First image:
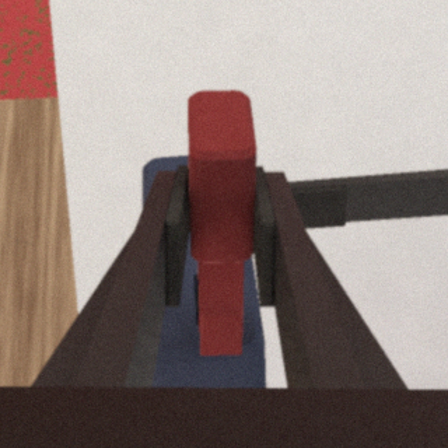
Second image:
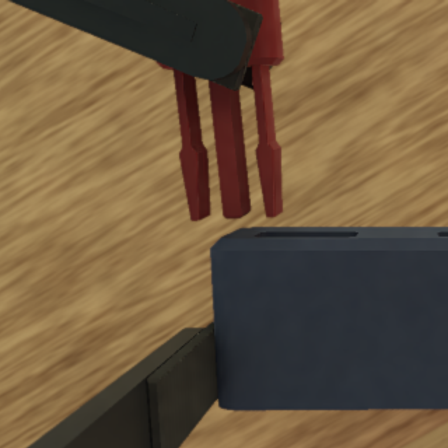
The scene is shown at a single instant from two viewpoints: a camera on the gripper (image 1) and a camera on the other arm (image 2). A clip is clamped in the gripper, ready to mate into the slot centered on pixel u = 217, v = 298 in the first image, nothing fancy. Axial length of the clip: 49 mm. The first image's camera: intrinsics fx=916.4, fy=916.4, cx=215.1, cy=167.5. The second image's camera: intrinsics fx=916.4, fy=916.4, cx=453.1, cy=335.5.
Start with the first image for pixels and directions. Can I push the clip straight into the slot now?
No. Swing the clip's tail end 3° to the left and 3° away from the viewer, pivoting on its tip. Shift the clip 12 mm away from the viewer. Then slide it straight in.

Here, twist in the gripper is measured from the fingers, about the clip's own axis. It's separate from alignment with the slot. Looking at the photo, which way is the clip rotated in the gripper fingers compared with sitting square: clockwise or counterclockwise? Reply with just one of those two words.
counterclockwise

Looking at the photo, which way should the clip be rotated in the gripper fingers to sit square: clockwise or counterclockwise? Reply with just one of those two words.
clockwise

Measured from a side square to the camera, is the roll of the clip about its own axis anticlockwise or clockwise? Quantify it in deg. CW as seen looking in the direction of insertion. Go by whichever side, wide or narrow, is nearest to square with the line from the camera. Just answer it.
3° anticlockwise
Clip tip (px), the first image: [219, 327]
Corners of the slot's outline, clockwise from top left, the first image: [193, 272], [236, 269], [243, 325], [196, 329]
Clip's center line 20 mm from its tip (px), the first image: [220, 250]
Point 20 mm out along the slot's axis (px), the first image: [212, 221]
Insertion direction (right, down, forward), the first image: [0.05, 0.83, 0.55]
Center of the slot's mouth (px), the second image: [307, 234]
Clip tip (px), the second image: [237, 216]
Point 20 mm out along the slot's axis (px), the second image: [303, 118]
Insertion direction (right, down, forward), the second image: [0.00, 0.98, 0.21]
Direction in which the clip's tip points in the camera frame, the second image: [0.04, 0.97, 0.26]
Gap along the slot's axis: 3 mm
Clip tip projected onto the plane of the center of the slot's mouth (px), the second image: [238, 234]
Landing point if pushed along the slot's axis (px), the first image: [220, 338]

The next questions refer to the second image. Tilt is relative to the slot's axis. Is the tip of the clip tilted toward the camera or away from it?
away

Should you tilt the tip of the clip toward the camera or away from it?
toward

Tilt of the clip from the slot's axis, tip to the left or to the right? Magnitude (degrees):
3° right

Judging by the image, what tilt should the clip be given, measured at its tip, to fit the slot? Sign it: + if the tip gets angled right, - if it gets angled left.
-3°
